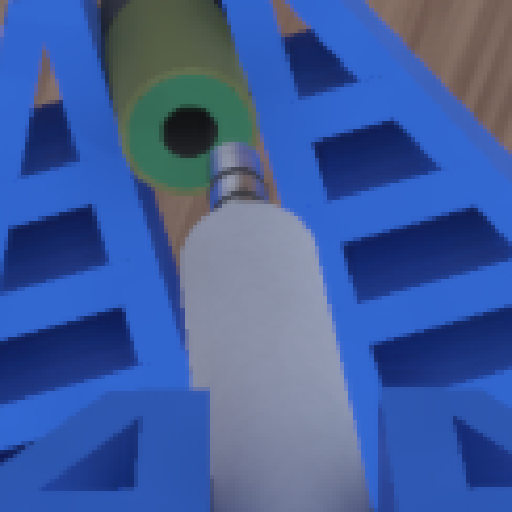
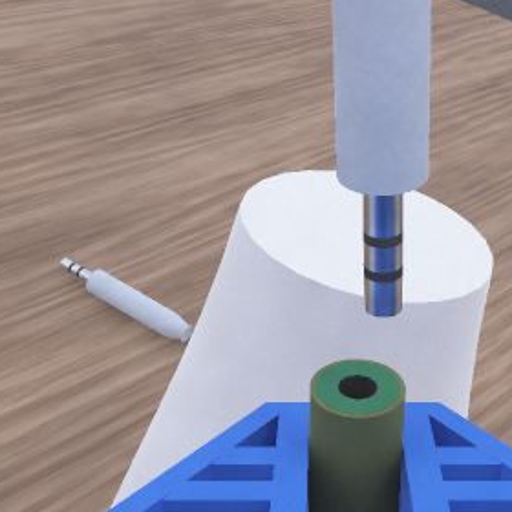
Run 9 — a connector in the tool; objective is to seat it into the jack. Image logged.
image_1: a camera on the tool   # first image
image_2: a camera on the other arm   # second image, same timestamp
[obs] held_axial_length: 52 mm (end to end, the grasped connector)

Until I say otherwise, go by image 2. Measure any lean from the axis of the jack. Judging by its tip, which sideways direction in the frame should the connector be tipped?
Left

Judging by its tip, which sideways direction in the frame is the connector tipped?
Right

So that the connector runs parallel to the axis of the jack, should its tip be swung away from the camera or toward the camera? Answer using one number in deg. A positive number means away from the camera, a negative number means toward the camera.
0

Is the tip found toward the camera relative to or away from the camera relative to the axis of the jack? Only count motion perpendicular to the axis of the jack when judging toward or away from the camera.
away

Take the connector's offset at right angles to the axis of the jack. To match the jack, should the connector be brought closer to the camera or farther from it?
Closer

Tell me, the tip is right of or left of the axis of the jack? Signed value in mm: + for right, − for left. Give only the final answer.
2

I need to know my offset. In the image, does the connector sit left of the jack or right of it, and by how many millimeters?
Right of it, 2 mm
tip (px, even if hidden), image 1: x=232, y=164
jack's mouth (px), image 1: x=189, y=131
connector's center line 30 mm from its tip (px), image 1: x=270, y=401
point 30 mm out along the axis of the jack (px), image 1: x=240, y=347
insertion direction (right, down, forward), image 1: [-0.12, -0.35, 0.93]
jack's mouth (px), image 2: x=357, y=387
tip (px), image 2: x=383, y=311
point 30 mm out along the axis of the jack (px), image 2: x=366, y=92
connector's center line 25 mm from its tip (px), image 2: x=381, y=53
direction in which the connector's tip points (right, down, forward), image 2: [0.03, 0.88, 0.48]
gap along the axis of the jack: 8 mm
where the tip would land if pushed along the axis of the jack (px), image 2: x=380, y=383
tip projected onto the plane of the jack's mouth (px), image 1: x=219, y=113

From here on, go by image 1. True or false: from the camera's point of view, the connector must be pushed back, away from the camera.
True

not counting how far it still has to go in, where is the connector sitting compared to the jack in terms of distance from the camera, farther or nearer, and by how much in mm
nearer, 1 mm
